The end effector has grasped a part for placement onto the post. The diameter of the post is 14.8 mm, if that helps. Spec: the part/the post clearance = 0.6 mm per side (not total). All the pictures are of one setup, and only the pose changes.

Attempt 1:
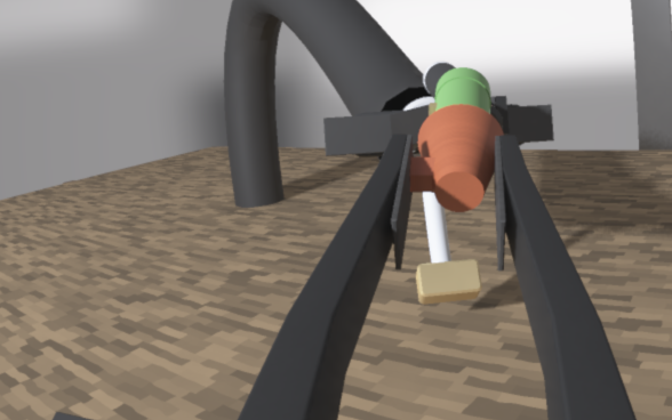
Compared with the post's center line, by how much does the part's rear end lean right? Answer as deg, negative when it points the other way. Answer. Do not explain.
-11
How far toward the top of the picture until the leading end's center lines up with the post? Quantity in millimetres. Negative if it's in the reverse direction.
-13.6
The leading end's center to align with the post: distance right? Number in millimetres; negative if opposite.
9.0
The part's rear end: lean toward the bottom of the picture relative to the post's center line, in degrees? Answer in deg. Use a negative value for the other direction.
15

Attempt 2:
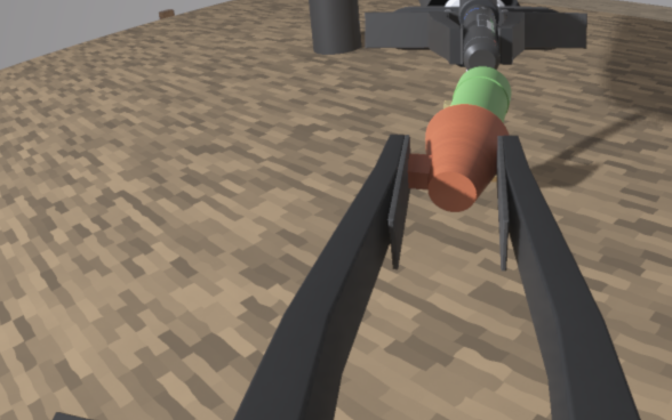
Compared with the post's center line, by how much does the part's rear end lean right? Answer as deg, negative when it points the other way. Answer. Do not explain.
-9
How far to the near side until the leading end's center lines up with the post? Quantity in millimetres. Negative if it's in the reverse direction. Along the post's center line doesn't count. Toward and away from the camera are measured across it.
0.1
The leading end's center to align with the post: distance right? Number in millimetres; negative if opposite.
-0.1
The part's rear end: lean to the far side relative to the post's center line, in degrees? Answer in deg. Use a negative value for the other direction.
-1

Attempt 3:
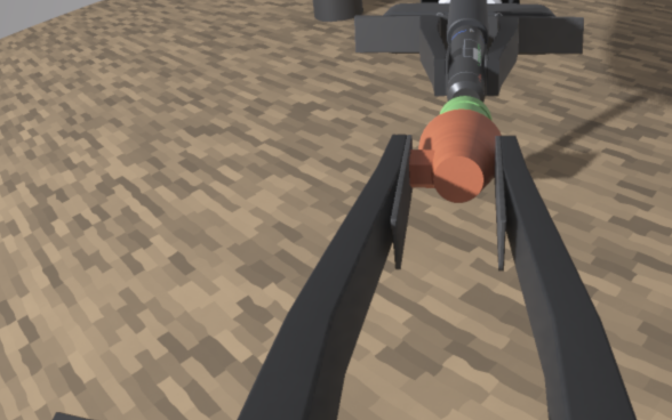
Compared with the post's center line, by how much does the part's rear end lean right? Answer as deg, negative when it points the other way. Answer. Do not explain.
-1
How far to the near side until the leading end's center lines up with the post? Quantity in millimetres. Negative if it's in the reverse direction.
0.4
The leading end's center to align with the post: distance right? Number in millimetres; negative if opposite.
0.0
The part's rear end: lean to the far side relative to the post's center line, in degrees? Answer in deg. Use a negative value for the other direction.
-20

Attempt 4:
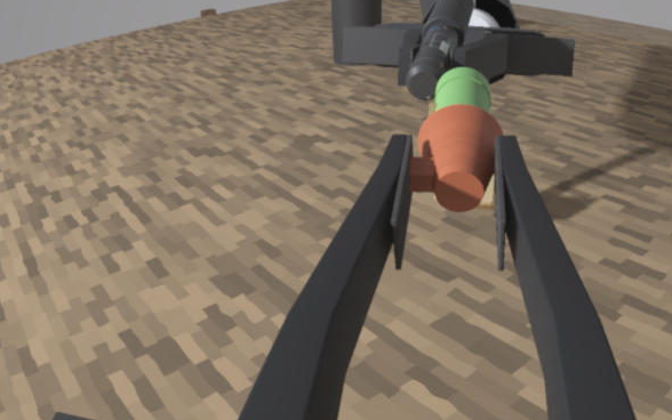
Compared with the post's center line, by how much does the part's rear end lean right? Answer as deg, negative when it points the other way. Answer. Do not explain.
5
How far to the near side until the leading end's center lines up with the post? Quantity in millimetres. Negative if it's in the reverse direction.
-5.0
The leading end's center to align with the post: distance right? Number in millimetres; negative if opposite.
-14.5

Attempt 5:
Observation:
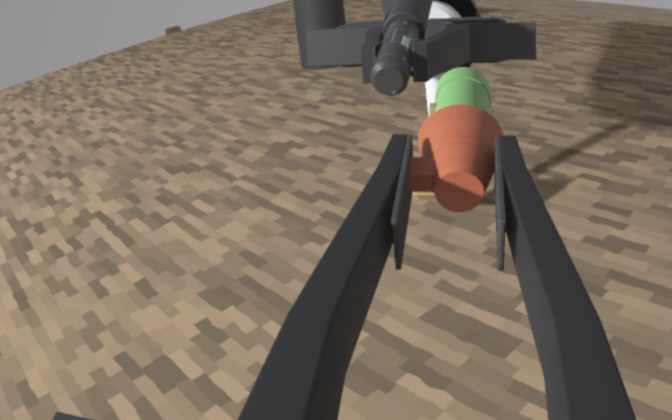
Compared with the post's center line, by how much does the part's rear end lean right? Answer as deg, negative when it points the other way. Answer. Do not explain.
0
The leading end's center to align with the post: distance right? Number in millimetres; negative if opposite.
-27.9
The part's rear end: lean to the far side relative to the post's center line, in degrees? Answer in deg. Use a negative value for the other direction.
0

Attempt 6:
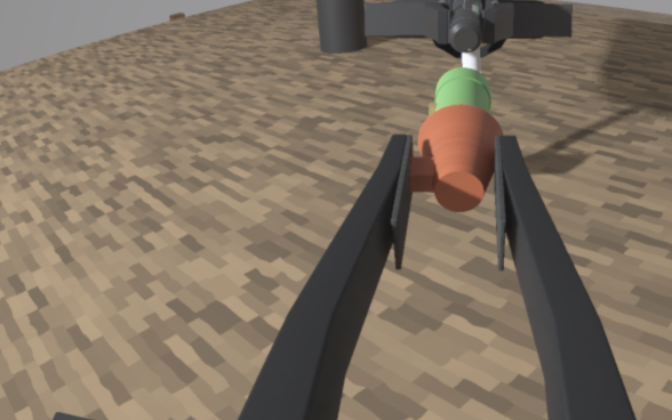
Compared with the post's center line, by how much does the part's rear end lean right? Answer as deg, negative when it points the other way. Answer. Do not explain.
0
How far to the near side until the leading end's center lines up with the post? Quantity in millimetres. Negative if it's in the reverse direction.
0.0
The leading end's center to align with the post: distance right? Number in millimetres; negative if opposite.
0.0
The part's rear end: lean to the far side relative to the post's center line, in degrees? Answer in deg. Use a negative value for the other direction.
0
